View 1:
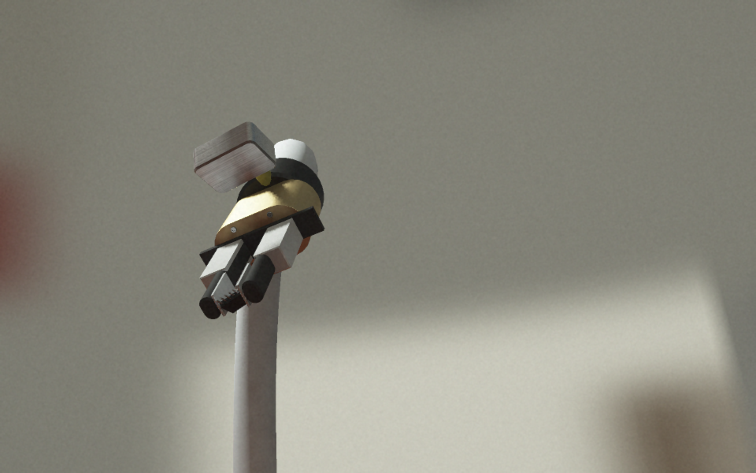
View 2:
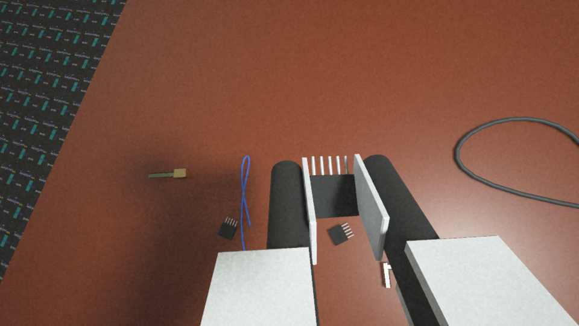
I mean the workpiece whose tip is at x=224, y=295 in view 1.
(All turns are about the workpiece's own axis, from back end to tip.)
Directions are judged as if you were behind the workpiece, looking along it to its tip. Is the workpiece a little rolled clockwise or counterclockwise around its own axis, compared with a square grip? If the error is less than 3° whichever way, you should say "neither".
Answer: Clockwise

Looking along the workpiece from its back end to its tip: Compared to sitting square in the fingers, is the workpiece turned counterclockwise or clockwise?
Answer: Clockwise

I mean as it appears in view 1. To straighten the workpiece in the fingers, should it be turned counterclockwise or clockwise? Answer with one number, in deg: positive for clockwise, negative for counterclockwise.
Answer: +14.1
